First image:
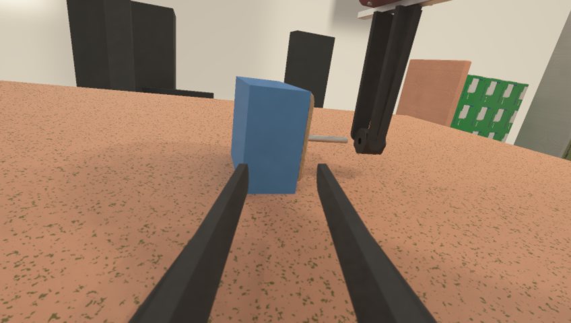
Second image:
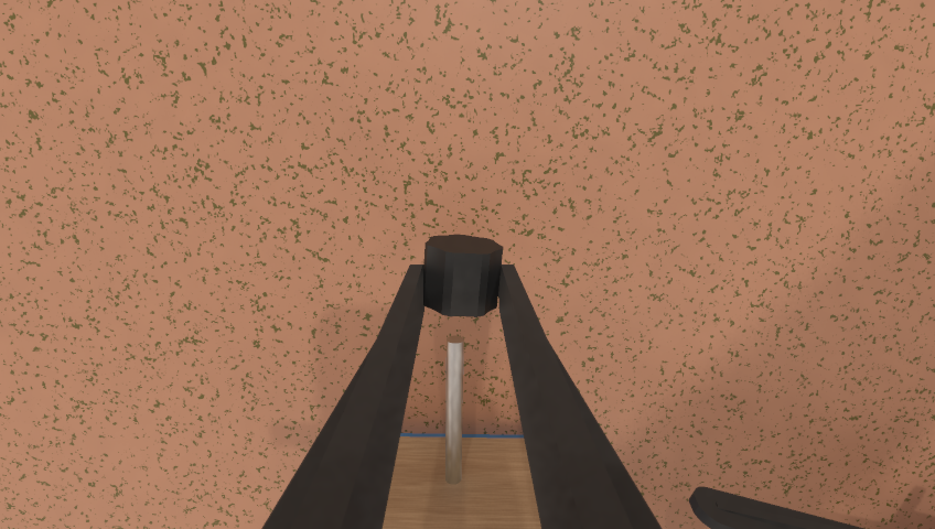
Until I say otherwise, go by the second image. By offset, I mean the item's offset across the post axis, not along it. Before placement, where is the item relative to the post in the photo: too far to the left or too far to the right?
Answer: It's too far to the right.
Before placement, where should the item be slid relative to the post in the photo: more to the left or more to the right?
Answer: It should be slid more to the left.
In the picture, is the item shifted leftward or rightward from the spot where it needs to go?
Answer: It's shifted rightward.
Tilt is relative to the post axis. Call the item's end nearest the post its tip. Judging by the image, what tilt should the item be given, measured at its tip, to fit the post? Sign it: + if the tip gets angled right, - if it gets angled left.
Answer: 3.4°
